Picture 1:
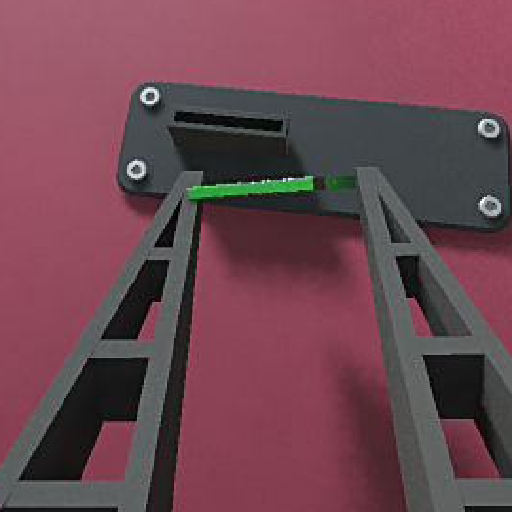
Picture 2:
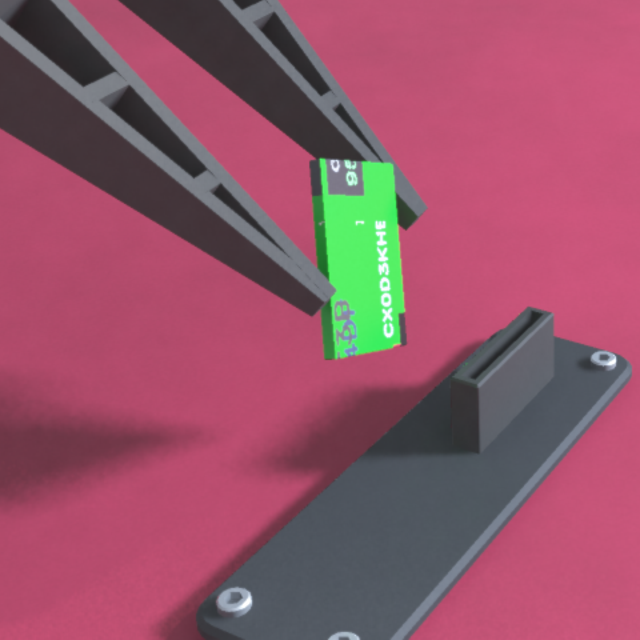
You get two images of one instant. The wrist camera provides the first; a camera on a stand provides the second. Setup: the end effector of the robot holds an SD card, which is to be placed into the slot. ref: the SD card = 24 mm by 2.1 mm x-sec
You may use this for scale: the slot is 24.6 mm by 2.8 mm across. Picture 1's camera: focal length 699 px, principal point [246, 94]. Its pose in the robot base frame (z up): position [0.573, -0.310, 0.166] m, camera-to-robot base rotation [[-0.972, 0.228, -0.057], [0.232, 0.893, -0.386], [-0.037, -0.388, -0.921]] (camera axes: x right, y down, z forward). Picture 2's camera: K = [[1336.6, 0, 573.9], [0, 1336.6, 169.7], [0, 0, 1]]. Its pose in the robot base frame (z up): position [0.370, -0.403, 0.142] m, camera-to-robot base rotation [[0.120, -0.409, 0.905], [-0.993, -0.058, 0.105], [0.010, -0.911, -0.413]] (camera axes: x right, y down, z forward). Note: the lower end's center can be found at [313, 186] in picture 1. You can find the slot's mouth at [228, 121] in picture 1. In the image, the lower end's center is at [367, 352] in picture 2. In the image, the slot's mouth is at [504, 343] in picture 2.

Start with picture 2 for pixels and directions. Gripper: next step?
Swing the SD card's back end 3° right and 28° closer to the camera, pivoting on its lower end. Twist it 7° clockwise, as seen from its back end. Shift the SD card 23.3 mm right and 9.0 mm farther from the camera. Then push it straight in.
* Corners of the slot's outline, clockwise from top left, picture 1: [175, 110], [282, 120], [281, 132], [173, 121]
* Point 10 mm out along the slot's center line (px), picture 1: [225, 104]
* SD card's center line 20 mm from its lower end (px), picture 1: [275, 187]
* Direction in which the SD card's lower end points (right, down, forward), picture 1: [0.44, 0.10, 0.89]
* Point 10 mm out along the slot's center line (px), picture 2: [503, 294]
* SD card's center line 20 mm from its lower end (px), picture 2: [358, 232]
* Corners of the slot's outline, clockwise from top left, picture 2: [461, 375], [530, 310], [544, 313], [475, 379]
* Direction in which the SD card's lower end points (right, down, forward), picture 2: [0.09, 0.99, -0.06]
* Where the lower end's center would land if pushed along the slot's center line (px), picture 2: [369, 378]
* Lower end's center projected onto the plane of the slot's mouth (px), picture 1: [312, 192]

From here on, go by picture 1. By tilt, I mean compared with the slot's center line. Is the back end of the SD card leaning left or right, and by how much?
Left, 24°

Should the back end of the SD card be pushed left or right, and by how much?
Right, 24°
